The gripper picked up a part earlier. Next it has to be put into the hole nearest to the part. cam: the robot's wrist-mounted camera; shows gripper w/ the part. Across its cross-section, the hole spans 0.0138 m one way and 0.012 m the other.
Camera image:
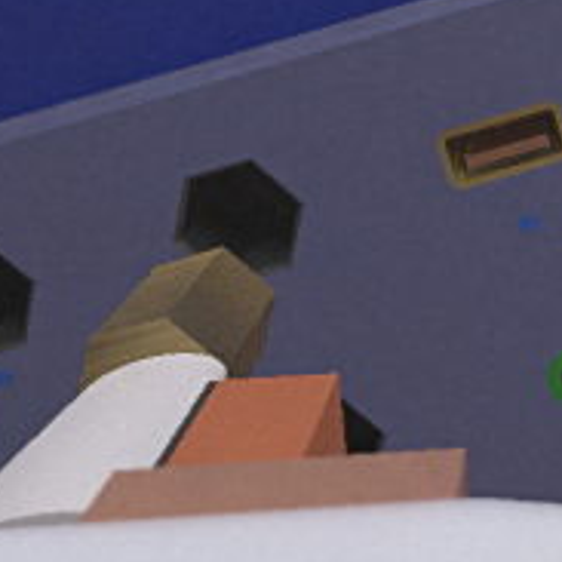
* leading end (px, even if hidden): x=212, y=307
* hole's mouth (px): x=238, y=223
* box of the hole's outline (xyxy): [179, 166, 296, 278]
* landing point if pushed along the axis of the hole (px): x=275, y=222

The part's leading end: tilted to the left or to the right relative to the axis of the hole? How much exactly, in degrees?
left, 0.2 degrees

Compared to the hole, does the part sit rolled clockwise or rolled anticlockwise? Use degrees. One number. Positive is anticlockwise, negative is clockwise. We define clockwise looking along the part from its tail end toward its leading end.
0.0
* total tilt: 0.2 degrees
